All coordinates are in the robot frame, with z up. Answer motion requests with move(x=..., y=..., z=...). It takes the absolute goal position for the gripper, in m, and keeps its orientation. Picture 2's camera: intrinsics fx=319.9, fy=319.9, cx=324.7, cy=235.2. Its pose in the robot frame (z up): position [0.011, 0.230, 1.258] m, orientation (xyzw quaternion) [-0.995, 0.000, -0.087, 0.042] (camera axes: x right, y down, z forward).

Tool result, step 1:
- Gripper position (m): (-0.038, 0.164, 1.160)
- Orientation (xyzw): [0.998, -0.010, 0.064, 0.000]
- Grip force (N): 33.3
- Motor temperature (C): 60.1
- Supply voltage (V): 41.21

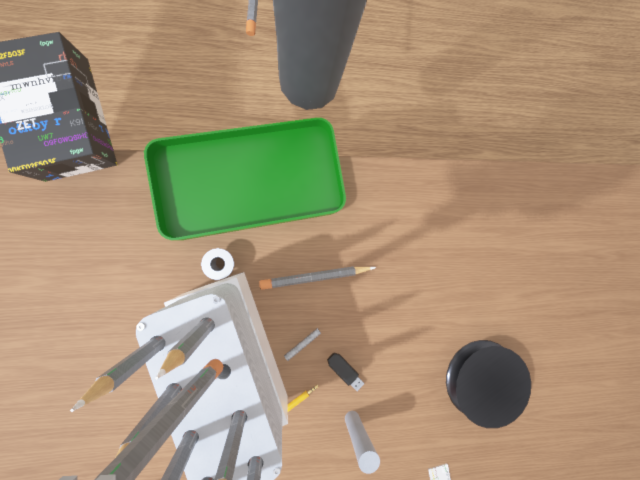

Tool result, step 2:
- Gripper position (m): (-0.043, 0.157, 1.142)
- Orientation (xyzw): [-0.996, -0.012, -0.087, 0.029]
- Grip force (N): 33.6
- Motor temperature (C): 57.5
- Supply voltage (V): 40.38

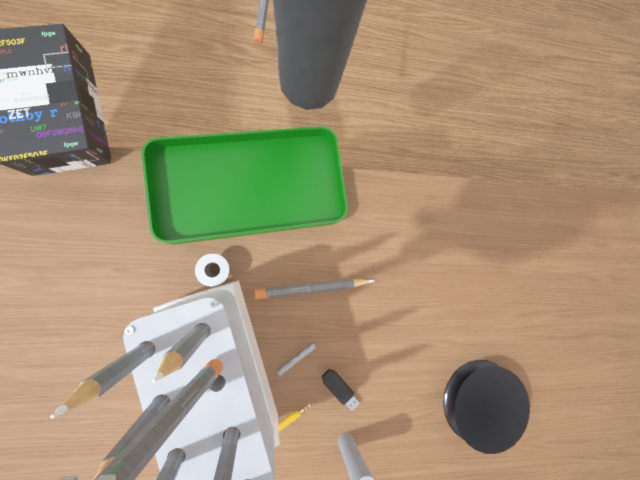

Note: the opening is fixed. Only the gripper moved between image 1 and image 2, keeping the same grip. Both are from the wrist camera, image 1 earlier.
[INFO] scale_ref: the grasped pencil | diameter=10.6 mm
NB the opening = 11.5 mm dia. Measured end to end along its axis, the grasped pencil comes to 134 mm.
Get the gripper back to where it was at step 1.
move(x=-0.038, y=0.164, z=1.160)
